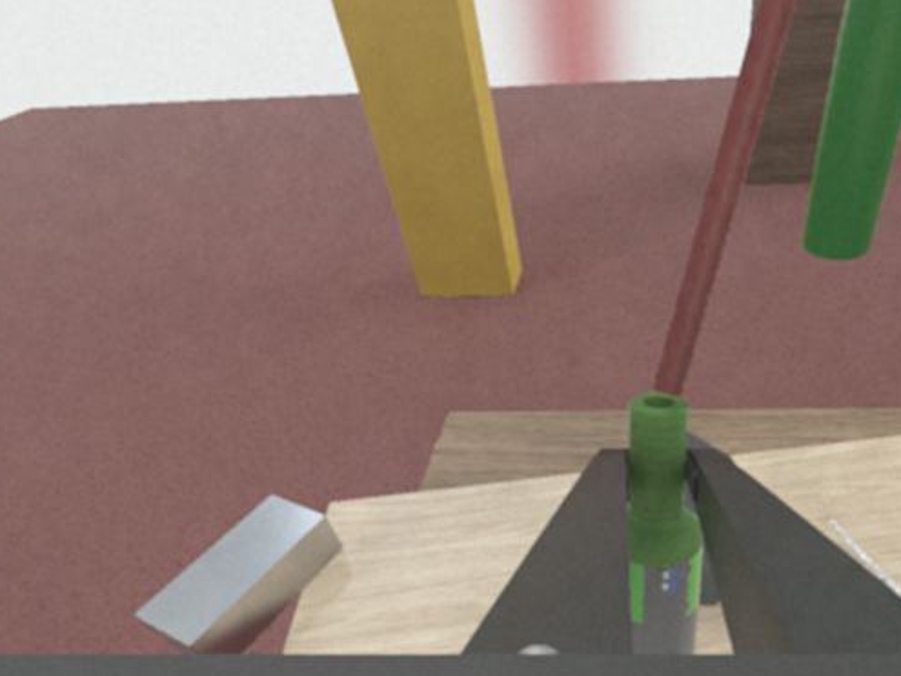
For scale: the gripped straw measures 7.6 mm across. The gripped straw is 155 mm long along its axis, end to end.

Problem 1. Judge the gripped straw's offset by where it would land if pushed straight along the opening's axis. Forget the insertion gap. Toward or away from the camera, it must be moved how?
Away from the camera

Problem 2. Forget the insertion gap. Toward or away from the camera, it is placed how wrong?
Too much toward the camera

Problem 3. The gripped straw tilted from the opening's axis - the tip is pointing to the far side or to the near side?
near side

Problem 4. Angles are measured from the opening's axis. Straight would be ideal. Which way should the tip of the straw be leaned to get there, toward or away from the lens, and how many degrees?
Away from the lens, 9.0°

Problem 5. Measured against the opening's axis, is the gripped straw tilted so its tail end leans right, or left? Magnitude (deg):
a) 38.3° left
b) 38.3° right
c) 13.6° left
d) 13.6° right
d

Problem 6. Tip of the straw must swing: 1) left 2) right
2

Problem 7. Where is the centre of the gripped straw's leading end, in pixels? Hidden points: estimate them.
[667, 391]

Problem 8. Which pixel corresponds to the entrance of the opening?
[659, 402]

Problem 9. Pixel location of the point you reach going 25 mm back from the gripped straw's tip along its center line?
[695, 291]

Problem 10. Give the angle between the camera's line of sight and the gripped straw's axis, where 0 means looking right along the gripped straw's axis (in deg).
79.0°

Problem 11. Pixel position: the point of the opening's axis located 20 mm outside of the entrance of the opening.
[661, 325]

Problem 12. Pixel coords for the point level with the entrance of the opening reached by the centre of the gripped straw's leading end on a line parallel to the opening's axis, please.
[666, 405]

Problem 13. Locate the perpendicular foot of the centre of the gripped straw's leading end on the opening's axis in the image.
[659, 388]
